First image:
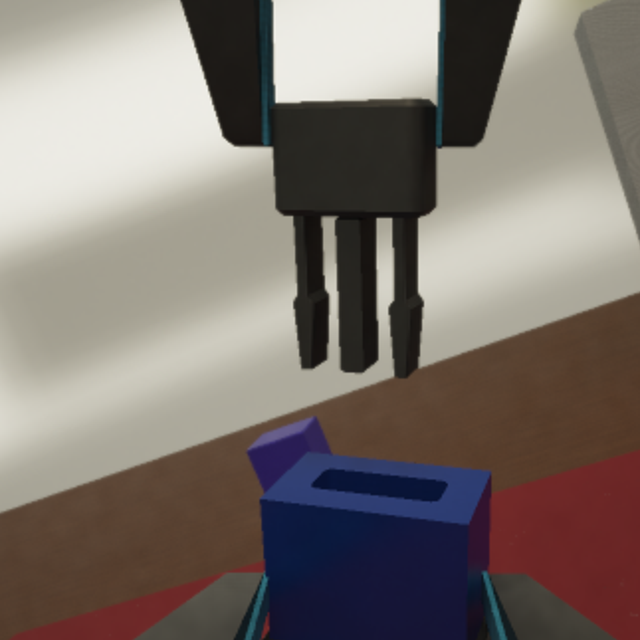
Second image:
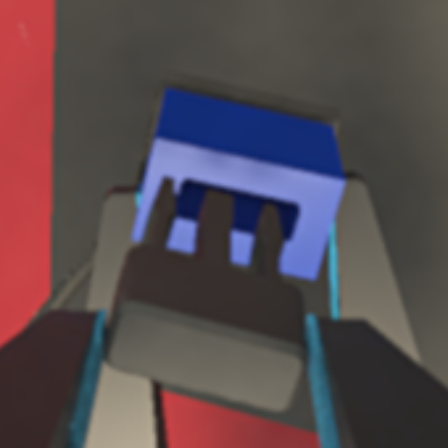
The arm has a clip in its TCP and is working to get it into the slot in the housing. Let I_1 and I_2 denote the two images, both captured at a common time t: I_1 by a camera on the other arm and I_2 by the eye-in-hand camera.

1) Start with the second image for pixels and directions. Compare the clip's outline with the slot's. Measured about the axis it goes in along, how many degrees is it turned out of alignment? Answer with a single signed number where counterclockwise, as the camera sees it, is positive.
-3 degrees
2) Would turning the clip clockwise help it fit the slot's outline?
No.
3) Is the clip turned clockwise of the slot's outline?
Yes.
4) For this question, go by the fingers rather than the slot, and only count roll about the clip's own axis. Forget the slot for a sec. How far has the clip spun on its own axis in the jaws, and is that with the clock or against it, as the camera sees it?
15 degrees with the clock
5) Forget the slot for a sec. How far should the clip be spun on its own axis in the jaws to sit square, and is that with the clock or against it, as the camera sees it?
15 degrees against the clock
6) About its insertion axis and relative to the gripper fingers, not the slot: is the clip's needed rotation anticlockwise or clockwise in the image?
anticlockwise
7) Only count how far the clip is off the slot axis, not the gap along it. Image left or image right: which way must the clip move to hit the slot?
Image right
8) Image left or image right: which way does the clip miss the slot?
Image left
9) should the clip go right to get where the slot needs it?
yes
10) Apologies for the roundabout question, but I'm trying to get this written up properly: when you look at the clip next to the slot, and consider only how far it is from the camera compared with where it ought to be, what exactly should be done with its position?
Move it farther from the camera
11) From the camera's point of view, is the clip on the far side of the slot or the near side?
The near side
